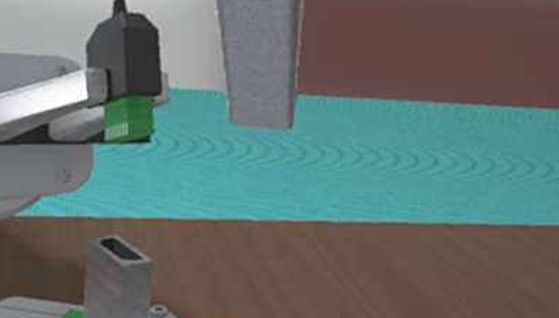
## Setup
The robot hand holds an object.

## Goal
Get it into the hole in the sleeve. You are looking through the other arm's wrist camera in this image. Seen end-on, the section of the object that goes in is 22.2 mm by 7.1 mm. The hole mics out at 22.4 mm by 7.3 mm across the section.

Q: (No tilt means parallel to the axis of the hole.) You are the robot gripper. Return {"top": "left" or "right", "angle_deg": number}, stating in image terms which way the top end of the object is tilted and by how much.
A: {"top": "left", "angle_deg": 7}
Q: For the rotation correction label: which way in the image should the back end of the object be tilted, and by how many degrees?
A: Right, 7°
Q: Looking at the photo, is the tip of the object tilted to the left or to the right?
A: To the right.
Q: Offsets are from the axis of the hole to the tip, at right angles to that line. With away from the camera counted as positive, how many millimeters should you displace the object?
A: 13.0 mm
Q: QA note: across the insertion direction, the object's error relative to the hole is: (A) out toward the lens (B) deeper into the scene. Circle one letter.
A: A
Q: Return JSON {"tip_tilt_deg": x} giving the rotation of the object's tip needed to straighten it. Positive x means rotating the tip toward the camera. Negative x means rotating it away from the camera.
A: {"tip_tilt_deg": -19}
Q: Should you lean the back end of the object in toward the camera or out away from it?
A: toward
